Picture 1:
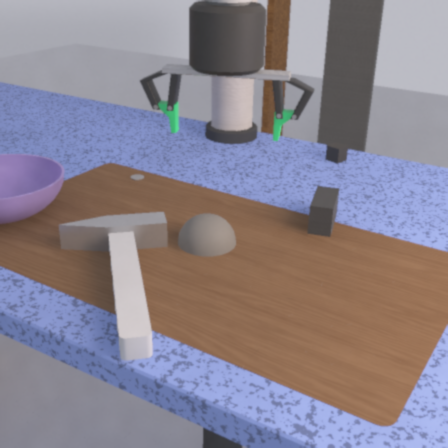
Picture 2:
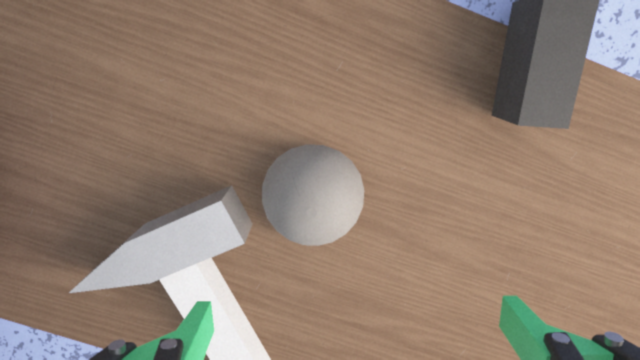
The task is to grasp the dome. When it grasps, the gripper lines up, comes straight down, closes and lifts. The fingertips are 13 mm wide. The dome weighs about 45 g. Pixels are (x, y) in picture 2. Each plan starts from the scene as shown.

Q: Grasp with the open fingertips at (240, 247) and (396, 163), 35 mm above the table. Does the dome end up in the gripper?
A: No

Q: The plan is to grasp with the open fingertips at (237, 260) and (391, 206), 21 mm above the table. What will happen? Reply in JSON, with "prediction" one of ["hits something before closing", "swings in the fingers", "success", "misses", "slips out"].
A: {"prediction": "slips out"}
